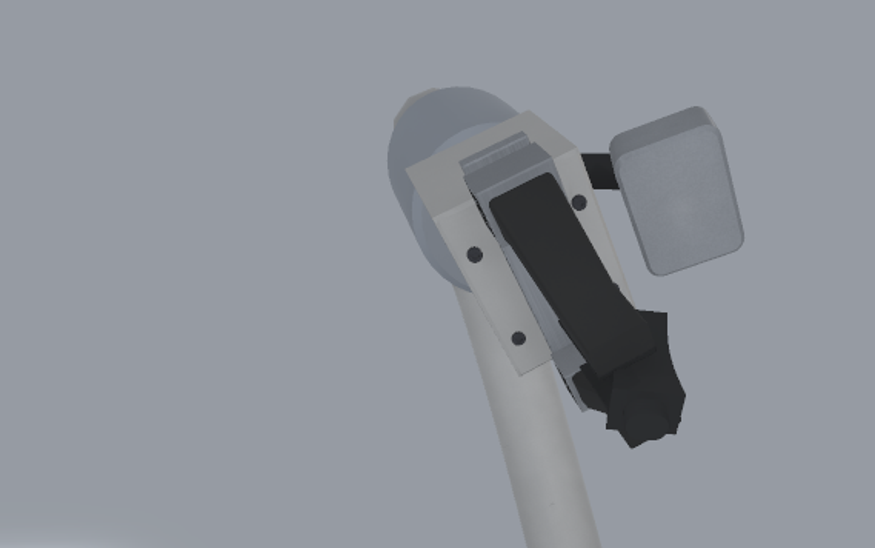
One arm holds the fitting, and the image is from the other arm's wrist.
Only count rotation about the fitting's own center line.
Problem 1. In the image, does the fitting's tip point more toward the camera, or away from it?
Toward
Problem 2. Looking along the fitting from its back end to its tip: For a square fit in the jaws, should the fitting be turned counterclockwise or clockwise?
Clockwise
